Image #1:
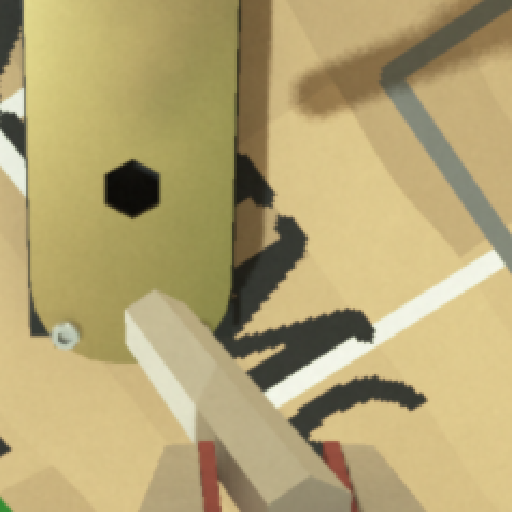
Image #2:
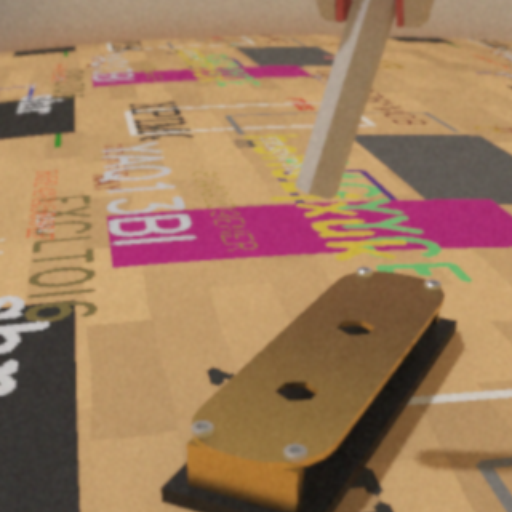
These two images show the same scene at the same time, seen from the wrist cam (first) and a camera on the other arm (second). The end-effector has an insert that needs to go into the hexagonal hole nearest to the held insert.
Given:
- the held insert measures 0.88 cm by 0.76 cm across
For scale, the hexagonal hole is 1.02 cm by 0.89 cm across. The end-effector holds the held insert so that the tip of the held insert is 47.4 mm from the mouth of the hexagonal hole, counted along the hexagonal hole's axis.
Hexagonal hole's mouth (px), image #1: (132, 189)
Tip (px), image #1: (155, 323)
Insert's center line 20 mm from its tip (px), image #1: (203, 385)
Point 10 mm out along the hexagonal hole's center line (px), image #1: (132, 213)
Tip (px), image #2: (315, 191)
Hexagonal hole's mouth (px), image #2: (297, 391)
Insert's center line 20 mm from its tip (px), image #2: (344, 100)
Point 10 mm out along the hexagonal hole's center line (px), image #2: (298, 351)
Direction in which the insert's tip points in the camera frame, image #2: [-0.25, 0.79, 0.56]
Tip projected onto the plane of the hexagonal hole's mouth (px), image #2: (310, 392)
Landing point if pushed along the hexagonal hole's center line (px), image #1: (150, 186)
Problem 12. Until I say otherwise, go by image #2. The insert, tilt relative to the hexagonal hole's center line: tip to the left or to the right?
Left
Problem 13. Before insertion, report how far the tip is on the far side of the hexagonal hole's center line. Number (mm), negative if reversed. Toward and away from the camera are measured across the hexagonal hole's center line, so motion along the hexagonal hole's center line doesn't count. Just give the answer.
-1
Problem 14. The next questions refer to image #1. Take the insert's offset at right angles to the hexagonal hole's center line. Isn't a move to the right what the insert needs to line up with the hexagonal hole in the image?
No
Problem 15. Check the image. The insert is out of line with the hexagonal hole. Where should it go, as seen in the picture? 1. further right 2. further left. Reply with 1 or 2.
2
